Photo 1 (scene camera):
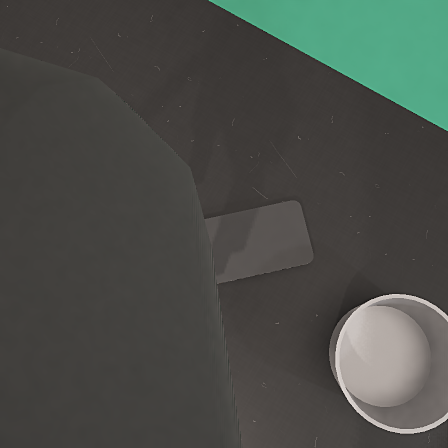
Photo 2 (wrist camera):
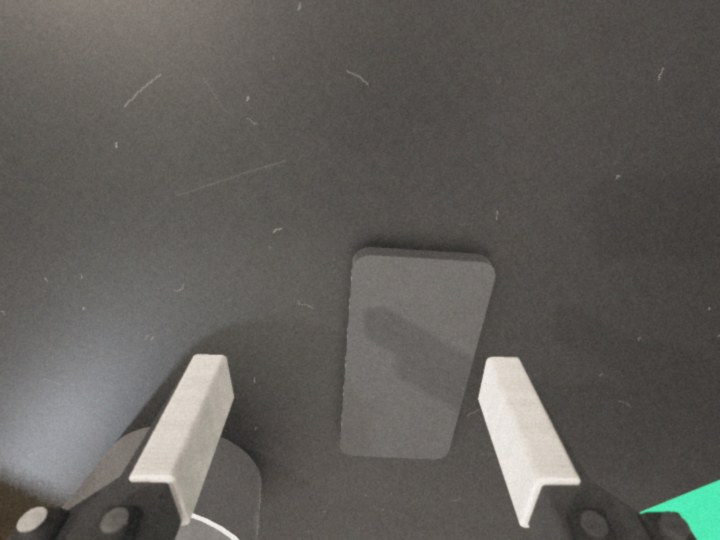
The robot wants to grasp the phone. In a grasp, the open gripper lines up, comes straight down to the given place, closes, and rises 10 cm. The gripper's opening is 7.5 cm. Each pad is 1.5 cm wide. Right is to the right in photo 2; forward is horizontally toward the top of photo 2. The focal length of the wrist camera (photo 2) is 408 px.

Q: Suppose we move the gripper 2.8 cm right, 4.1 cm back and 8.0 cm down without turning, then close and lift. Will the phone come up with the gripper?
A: Yes
